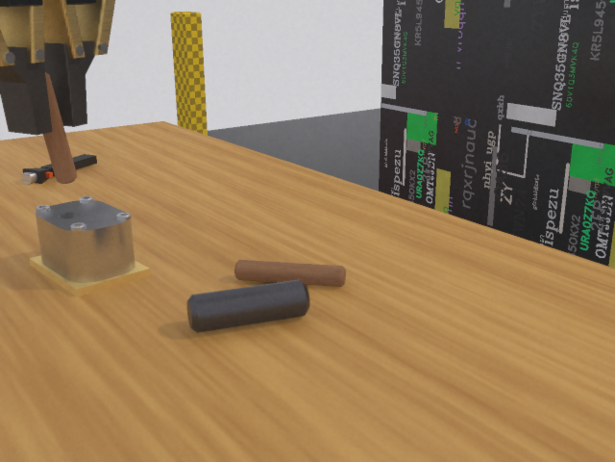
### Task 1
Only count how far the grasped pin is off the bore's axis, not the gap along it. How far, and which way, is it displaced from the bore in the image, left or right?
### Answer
0.8 mm right

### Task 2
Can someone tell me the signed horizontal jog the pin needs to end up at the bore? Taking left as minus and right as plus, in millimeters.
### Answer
-0.8 mm

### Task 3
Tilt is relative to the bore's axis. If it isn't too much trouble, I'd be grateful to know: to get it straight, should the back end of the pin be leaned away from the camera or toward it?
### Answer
Away

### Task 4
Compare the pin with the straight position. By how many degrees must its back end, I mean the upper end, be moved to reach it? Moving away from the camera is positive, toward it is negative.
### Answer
+8°

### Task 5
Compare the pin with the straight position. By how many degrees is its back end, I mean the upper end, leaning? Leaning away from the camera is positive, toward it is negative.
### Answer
-8°

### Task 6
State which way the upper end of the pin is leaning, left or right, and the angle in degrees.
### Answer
Left, 8 degrees

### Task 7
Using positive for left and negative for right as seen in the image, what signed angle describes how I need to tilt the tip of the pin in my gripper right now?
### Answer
8°

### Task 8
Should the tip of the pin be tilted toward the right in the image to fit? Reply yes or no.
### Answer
no
